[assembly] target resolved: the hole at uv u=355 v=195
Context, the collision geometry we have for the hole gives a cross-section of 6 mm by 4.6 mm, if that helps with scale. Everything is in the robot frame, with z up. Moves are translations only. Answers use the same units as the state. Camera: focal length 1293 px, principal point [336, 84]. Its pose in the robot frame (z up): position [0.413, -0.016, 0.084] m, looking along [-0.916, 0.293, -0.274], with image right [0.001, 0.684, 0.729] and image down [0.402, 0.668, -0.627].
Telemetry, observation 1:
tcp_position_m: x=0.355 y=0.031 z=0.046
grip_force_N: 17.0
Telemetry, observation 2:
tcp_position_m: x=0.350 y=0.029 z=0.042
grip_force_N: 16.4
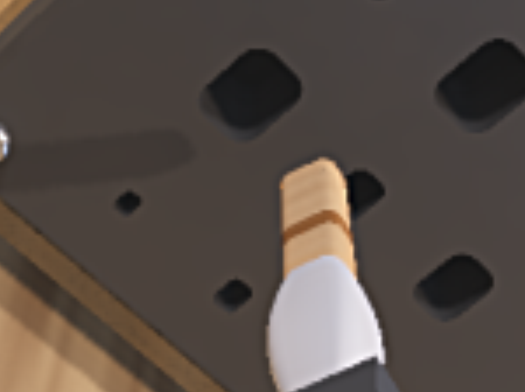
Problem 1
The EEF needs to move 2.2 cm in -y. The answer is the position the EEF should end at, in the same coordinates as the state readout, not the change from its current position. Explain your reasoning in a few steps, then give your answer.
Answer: Now at x=0.350 y=0.029 z=0.042
Move by x=0.000 y=-0.022 z=0.000
x: 0.350 + 0.000 = 0.350
y: 0.029 - 0.022 = 0.007
z: 0.042 + 0.000 = 0.042
So: x=0.350 y=0.007 z=0.042

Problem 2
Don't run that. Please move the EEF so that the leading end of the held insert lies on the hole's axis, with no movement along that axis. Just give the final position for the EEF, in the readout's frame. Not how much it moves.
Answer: x=0.350 y=0.037 z=0.041

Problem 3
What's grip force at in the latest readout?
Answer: 16.4 N

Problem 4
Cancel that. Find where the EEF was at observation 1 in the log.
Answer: x=0.355 y=0.031 z=0.046
